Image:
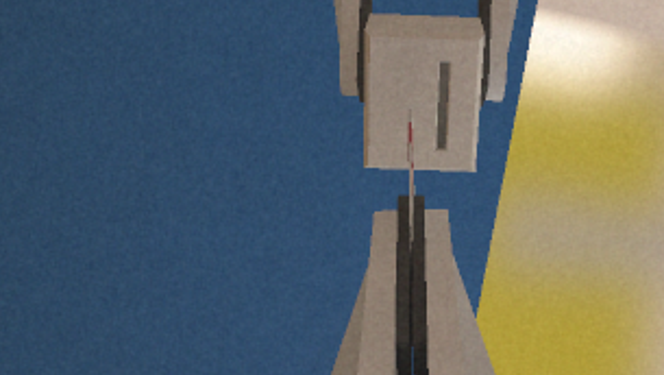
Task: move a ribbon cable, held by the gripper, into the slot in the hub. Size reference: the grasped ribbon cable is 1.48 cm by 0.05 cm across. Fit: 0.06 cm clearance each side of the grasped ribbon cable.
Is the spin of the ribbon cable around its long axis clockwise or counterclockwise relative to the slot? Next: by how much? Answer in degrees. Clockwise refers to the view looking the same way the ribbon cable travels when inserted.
4° counterclockwise
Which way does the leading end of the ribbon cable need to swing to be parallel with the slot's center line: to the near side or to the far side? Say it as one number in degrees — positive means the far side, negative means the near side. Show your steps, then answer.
If it were straight, the ribbon cable would be seen about 19° from end-on
It's seen about 32° from end-on
Its back end leans 32 - 19 = 13° to the far side, so its leading end points to the near side
So: 13
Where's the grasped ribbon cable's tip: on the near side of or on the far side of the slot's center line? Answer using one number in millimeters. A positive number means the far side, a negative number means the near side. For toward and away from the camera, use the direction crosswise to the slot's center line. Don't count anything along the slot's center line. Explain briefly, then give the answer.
Leading end at (411, 150), slot at (442, 107)
Gap along the axis ≈ 23.1 mm
Pushed straight in, it lands at (413, 108)
Its miss has a component of 1.2 px to the far side
Scale that way ≈ 5.44 px/mm
Offset = 1.2 / 5.44 = 0.2 mm
So: 0.2
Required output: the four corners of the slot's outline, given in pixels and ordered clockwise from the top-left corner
(440, 62), (450, 62), (445, 150), (435, 149)
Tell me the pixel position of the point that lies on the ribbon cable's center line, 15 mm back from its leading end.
(411, 206)
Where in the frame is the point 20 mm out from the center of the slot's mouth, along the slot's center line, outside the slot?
(445, 142)
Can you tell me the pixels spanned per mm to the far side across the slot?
5.4
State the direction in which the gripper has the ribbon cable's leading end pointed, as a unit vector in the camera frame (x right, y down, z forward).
[0.00, -0.62, 0.79]
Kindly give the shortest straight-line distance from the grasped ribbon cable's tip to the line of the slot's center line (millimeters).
5.3
